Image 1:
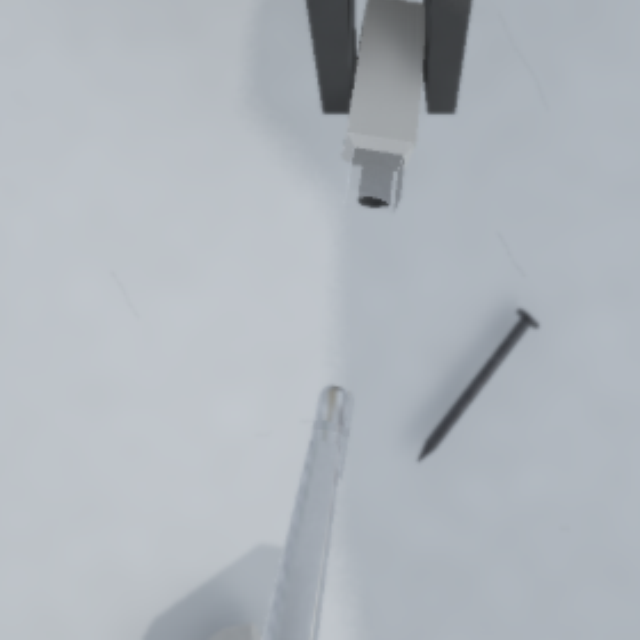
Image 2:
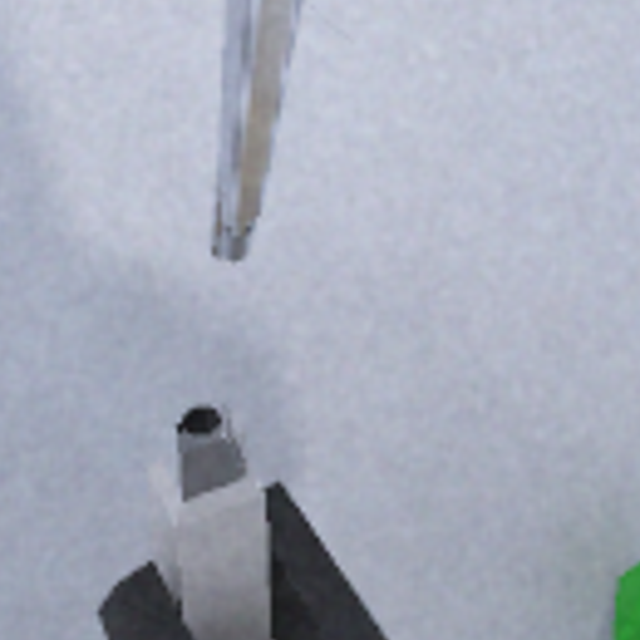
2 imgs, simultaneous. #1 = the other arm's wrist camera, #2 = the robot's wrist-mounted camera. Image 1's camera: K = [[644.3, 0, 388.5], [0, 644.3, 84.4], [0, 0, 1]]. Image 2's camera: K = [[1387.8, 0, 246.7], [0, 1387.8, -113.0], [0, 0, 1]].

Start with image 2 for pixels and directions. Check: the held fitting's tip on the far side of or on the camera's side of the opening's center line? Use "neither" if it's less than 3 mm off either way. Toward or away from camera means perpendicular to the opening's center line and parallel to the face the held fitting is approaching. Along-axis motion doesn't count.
Camera's side

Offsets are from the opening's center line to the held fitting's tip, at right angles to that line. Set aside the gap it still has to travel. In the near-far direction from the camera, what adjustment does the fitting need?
Move it farther from the camera.

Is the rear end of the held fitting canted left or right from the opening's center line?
Right

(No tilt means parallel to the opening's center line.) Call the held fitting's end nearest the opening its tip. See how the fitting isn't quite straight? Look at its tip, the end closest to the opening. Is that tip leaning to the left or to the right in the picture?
Left

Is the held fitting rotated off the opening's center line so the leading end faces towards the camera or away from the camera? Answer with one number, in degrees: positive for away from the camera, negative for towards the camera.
+7

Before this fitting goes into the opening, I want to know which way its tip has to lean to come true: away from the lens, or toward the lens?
Toward the lens

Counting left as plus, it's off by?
-4.5 mm

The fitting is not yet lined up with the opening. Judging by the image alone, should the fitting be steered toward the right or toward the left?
Toward the left

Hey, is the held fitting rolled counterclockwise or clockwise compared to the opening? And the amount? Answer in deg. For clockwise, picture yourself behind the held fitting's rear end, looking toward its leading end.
Can't tell exactly from this view: somewhere between 24 degrees clockwise and 10 degrees counterclockwise. I'd look again from closer, or from another side.

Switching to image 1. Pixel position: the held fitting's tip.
(335, 389)

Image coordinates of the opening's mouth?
(371, 202)

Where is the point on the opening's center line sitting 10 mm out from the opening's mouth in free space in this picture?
(364, 263)

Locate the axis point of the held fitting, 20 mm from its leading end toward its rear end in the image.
(299, 584)

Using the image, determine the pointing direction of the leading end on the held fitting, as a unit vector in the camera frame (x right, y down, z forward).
[0.14, -0.73, 0.67]

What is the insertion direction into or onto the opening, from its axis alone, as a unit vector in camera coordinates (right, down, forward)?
[0.10, -0.84, 0.54]

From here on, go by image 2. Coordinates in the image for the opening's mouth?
(201, 420)

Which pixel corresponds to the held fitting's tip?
(233, 251)

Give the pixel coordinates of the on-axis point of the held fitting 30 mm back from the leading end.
(260, 21)

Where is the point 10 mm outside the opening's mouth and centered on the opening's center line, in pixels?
(197, 354)

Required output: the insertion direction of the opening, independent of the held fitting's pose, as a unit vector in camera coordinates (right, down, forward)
[0.03, 0.91, 0.41]

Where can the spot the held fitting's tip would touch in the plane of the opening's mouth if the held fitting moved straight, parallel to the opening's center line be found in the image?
(242, 454)

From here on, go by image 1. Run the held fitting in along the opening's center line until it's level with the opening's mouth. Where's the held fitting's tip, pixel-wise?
(362, 184)

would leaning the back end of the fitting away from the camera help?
yes

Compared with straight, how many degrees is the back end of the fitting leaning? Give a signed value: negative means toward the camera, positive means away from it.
-9°
